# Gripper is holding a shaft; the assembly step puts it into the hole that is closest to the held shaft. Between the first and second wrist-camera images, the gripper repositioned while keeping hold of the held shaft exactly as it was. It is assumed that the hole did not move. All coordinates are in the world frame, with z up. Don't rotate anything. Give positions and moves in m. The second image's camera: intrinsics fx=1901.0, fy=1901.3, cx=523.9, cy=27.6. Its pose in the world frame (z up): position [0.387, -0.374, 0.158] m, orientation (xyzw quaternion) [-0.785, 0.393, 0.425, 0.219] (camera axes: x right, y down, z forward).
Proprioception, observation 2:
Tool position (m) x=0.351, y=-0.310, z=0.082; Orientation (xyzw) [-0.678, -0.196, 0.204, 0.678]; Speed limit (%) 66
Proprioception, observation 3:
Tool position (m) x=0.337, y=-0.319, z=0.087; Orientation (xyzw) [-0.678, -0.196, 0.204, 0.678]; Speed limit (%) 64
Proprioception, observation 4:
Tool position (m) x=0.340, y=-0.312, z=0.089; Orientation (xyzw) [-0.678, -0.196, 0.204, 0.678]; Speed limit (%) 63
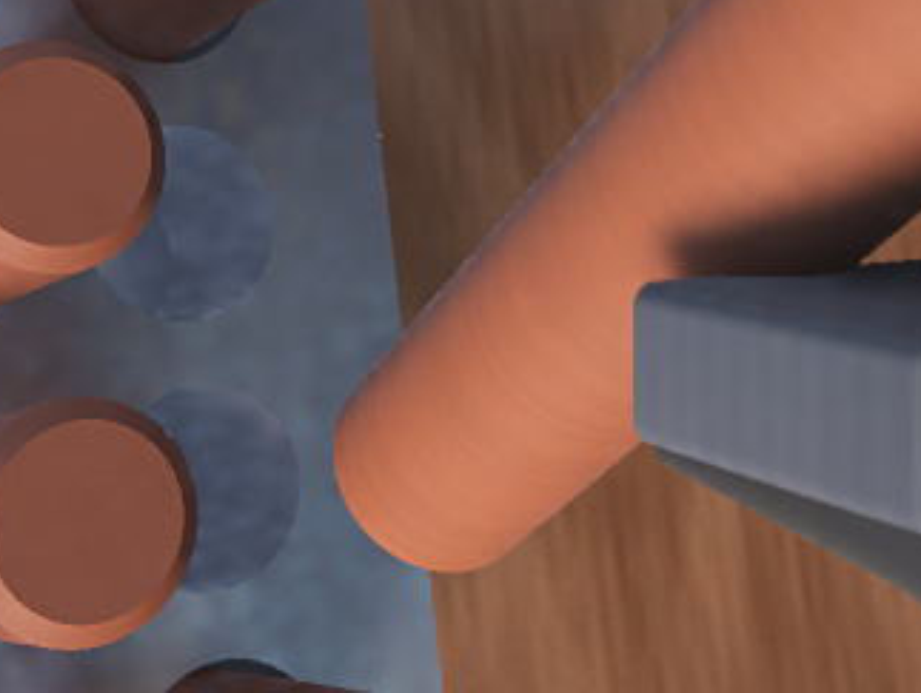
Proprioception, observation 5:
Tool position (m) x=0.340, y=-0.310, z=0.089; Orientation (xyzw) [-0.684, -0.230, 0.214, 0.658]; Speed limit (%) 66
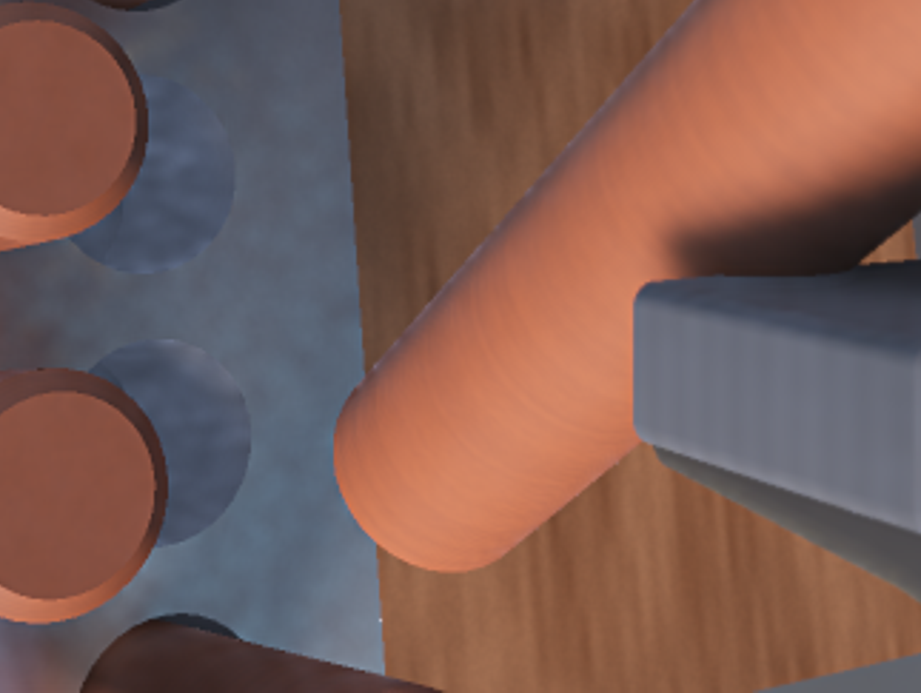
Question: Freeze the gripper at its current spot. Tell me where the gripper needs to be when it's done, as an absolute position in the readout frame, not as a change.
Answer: x=0.340, y=-0.310, z=0.089

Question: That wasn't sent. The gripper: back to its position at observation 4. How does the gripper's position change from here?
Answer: x=0.000, y=-0.002, z=0.000

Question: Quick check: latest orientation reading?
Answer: [-0.684, -0.230, 0.214, 0.658]
